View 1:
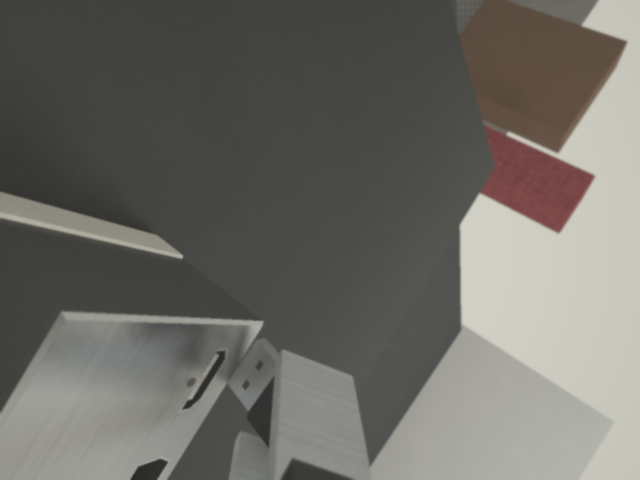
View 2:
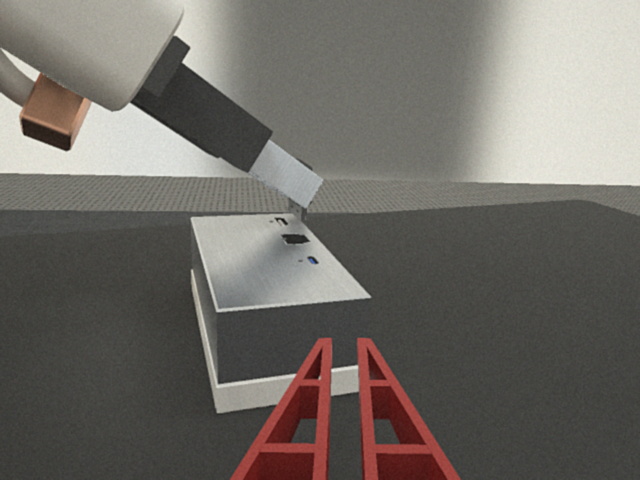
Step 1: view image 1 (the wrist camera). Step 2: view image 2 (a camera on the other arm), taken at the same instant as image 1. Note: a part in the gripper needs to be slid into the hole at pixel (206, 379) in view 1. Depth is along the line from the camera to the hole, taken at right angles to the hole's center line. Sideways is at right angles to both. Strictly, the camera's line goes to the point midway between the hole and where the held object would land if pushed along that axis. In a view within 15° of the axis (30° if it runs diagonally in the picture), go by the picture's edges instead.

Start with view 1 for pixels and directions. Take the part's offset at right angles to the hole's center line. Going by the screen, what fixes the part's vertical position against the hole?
Bring it lower
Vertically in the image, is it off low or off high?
High
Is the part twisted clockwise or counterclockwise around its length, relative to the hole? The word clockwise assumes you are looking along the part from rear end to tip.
counterclockwise
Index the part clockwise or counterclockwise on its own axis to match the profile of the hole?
clockwise
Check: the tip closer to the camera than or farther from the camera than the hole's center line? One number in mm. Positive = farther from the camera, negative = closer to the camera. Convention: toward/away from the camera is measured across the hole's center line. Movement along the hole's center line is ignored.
7
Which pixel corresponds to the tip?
(248, 359)
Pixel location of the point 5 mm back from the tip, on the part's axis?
(261, 375)
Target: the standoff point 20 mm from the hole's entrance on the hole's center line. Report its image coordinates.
(276, 443)
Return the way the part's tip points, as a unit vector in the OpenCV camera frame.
[-0.65, -0.62, 0.44]
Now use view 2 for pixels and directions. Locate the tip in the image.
(298, 215)
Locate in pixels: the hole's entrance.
(281, 221)
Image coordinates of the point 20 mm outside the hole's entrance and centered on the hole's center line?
(282, 183)
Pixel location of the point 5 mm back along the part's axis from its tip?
(298, 206)
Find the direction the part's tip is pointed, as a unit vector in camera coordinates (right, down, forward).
[-0.04, 0.88, 0.48]
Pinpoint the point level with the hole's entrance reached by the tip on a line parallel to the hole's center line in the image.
(298, 217)
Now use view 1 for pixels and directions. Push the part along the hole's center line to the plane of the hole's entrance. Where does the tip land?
(243, 355)
